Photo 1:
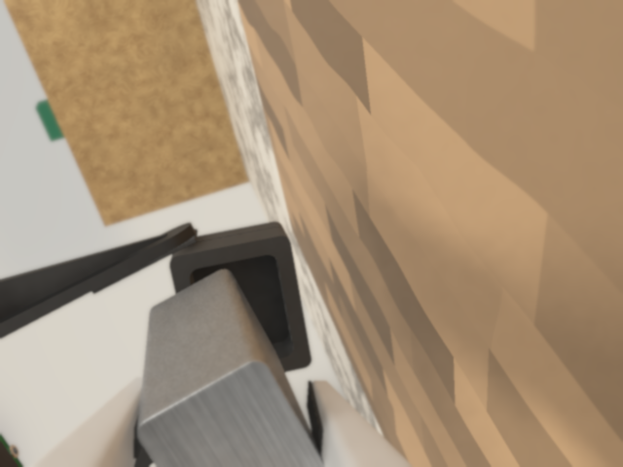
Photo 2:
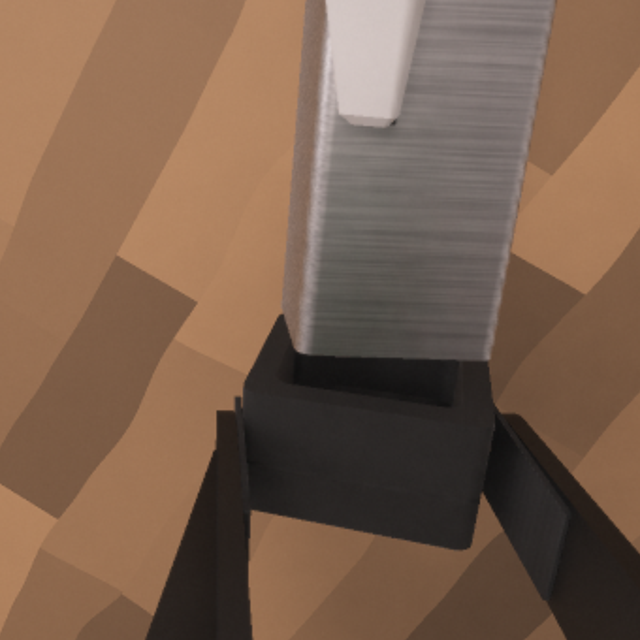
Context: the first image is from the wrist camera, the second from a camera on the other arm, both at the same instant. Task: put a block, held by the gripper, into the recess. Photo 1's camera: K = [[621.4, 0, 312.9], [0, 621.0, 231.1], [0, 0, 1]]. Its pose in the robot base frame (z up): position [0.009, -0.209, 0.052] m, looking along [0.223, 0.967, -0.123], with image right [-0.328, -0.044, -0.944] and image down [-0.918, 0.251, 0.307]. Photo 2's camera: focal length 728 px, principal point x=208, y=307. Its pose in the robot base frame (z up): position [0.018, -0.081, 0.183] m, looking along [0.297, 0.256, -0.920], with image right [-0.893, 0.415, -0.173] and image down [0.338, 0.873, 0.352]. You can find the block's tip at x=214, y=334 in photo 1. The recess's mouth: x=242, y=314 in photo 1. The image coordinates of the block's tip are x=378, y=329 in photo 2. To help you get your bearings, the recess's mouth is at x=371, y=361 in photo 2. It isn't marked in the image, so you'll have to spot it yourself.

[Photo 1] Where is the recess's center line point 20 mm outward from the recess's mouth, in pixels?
x=245, y=337

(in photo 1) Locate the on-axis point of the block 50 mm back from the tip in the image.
x=231, y=420

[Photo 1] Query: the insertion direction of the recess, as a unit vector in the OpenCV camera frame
[-0.14, -0.19, 0.97]

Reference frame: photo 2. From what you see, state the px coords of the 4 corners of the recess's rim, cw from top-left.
x=298, y=323, x=461, y=343, x=464, y=410, x=272, y=381

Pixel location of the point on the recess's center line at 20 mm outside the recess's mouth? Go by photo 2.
x=382, y=260

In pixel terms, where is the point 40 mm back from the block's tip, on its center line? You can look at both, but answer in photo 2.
x=409, y=85

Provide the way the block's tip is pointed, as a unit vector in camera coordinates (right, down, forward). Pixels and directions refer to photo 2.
[-0.04, 0.94, 0.33]

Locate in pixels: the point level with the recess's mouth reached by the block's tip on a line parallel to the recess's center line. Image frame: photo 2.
x=372, y=383

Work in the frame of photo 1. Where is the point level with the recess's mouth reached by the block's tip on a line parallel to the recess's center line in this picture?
x=214, y=322

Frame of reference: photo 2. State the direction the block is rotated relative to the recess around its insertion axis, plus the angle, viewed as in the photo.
counterclockwise, 17°

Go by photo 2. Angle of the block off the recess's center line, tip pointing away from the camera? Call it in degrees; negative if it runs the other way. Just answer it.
-5

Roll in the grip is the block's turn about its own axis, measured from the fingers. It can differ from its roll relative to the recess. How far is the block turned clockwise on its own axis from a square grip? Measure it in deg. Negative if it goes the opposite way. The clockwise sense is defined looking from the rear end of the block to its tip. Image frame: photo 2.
-30

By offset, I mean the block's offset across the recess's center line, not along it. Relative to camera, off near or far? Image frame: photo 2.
Near

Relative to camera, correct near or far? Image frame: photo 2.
Far
